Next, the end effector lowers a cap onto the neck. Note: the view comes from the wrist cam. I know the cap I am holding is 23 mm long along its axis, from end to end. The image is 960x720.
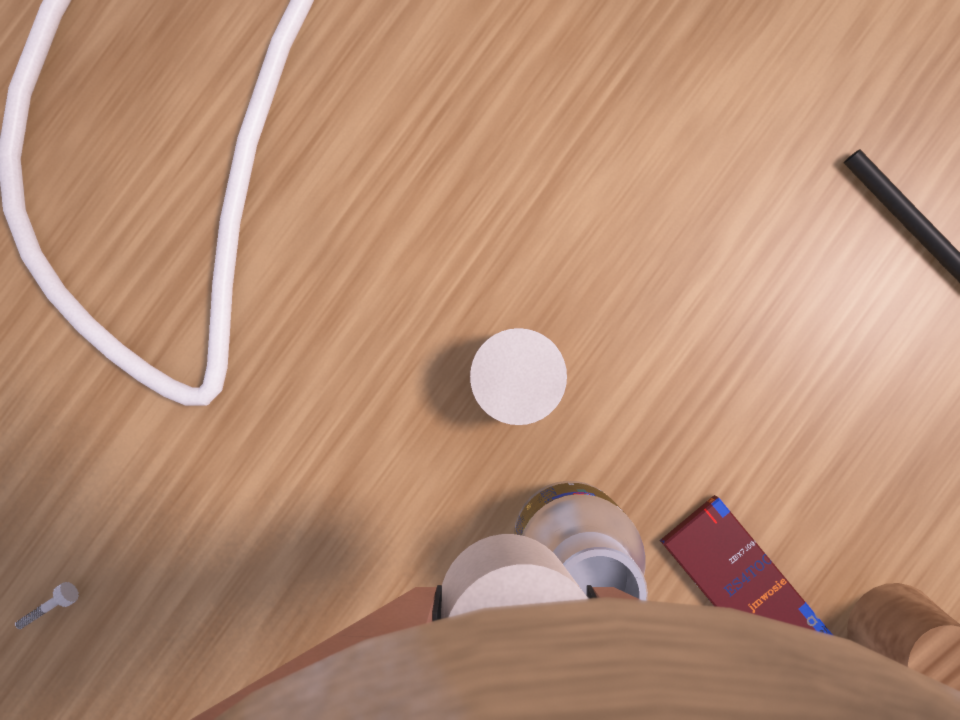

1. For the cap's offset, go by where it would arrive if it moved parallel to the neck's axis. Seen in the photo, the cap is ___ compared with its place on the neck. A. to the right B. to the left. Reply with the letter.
B
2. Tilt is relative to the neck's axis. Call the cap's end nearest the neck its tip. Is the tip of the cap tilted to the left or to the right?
The tip is tilted to the left.
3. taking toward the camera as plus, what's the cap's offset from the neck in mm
+13.7 mm
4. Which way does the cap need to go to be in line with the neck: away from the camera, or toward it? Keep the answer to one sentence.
It needs to go away from the camera.
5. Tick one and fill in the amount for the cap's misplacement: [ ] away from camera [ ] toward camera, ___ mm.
Toward camera, 13.7 mm
